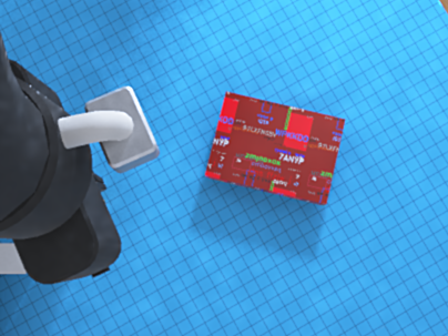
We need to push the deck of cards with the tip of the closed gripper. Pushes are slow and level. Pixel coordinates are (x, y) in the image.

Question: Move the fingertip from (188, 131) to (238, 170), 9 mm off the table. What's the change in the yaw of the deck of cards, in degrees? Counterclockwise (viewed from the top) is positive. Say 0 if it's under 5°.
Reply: 23
